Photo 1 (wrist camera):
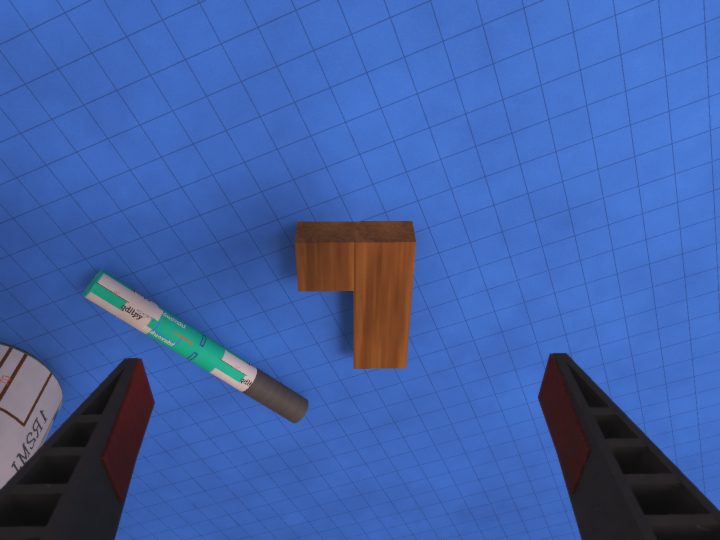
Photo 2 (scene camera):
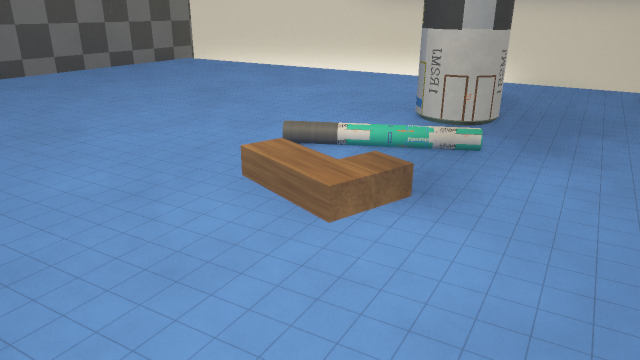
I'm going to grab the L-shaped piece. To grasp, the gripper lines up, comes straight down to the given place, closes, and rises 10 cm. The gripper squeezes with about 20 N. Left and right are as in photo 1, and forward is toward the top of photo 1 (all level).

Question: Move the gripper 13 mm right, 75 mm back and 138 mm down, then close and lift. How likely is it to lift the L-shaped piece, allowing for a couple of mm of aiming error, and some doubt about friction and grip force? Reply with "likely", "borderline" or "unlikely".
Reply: likely
